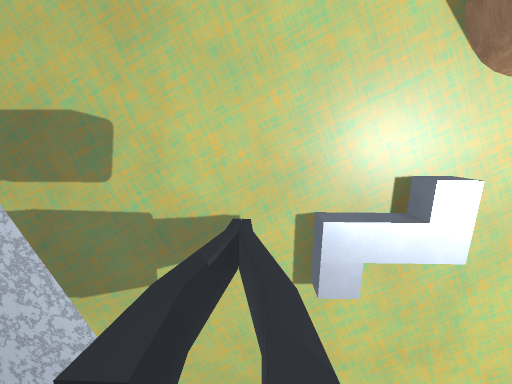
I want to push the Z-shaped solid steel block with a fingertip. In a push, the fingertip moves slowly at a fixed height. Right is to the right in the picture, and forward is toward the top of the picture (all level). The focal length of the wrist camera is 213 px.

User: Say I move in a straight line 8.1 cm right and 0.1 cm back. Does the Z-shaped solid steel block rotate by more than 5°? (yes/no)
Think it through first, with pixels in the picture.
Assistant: The push goes from (241, 235) to (365, 237).
In the picture, it goes mostly right.
The center of mass is at (386, 236).
The push's line passes through the center of mass.
Pushing right, through the center of mass, slides it with almost no turn.
Answer: no
